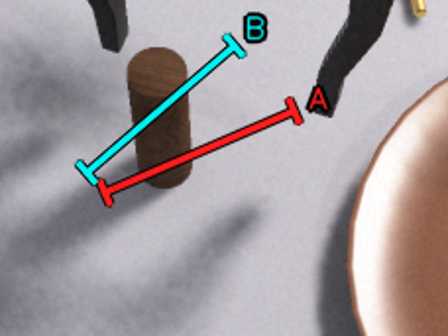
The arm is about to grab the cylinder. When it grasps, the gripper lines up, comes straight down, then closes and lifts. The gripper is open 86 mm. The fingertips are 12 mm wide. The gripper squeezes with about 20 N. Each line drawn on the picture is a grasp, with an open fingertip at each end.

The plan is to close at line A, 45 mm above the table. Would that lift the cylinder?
No
